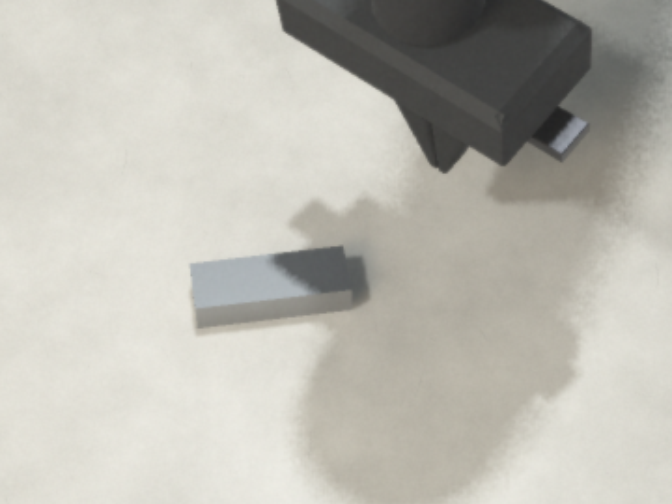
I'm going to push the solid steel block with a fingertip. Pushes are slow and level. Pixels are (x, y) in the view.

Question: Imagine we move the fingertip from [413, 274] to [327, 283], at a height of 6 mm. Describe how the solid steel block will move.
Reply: It slides along with almost no turn.

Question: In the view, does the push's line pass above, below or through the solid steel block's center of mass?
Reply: Through it

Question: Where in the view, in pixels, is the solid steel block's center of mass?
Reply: [270, 286]

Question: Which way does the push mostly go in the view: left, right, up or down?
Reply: left
